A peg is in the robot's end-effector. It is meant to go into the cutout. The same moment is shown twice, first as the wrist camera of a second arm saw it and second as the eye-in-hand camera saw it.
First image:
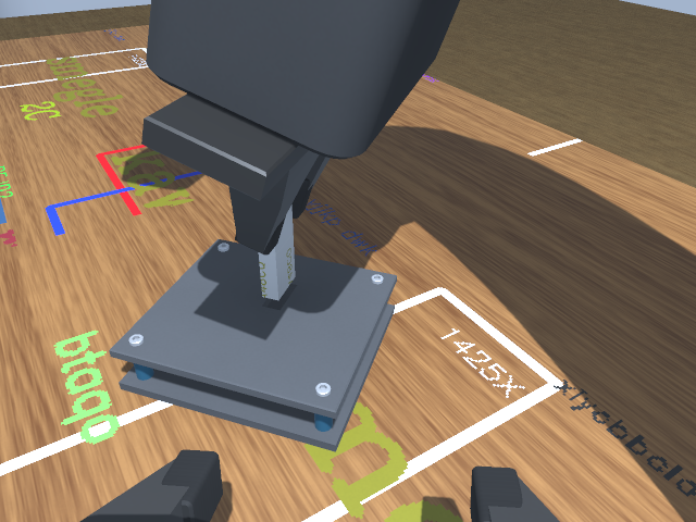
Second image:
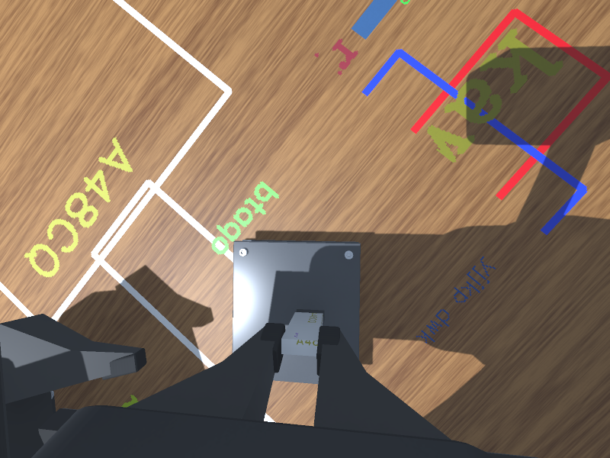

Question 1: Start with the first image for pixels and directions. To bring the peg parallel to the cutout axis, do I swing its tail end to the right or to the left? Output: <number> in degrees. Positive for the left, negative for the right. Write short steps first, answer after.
Leading end at [279, 286]
10 mm back along its center line: [277, 260]
If it were straight, that would be at [277, 260]
The difference has a component of 0.0 px to the right
At about 3.26 px/mm, that's 0.0 / 3.26 = 0.0 mm
Its tail end leans asin(0.0 / 10) = 0° that way
So: 0

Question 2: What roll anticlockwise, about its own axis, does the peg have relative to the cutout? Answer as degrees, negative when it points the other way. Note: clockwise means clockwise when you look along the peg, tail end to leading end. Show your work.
Across its leading end, its midline runs from [271, 284] to [287, 288]
Matched to the cutout, that would run from [271, 284] to [287, 288]
So it's rolled about 0°
So: 0
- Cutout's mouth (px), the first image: [279, 295]
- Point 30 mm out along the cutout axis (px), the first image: [274, 214]
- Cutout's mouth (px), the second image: [309, 316]
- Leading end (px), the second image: [308, 318]
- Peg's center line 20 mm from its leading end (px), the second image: [303, 334]
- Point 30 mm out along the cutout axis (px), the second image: [301, 341]
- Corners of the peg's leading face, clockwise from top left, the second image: [295, 312], [322, 313], [322, 325], [294, 323]
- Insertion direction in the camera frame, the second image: [0.12, 0.00, 0.99]
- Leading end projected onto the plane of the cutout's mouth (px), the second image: [309, 316]
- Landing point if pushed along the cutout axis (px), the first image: [279, 295]

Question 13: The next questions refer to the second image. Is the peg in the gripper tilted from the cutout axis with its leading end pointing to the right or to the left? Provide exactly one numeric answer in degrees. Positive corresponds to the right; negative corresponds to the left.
0
